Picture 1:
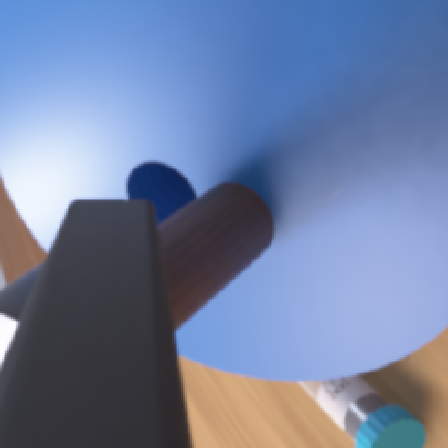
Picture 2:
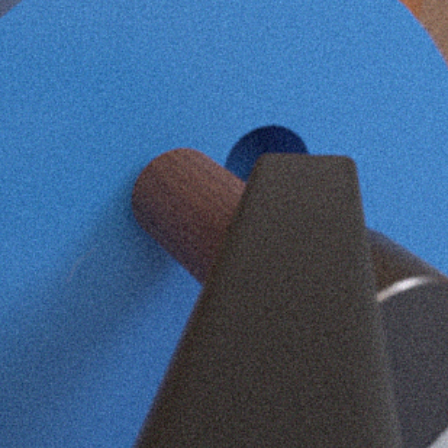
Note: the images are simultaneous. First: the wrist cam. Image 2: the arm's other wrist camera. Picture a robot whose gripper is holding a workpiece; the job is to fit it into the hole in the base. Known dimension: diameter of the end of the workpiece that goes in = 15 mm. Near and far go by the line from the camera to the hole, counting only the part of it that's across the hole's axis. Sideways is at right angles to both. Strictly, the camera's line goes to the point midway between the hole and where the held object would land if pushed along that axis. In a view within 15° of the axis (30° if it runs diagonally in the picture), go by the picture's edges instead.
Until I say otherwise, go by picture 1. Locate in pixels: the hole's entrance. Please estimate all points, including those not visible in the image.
[161, 197]
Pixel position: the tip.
[237, 220]
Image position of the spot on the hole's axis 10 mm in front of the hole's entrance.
[136, 224]
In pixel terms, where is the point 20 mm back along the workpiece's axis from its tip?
[176, 268]
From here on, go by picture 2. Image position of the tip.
[176, 193]
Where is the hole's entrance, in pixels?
[267, 170]
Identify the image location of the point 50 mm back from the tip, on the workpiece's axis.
[363, 350]
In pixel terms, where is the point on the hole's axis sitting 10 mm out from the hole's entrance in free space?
[293, 189]
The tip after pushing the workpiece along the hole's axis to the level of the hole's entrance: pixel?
[174, 190]
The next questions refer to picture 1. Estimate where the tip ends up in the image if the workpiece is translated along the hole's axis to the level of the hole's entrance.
[239, 217]
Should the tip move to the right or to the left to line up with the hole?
left
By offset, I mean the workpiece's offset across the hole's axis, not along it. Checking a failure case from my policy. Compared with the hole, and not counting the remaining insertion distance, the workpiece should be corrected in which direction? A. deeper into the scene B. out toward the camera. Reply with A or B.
A
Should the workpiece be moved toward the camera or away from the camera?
away from the camera
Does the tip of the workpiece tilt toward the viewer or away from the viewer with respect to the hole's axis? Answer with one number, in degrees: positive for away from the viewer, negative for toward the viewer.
0
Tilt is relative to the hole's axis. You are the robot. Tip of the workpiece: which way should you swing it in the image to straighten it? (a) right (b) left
b
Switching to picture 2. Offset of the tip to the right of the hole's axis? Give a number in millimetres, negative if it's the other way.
-16.0
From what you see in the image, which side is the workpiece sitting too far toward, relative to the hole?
The left
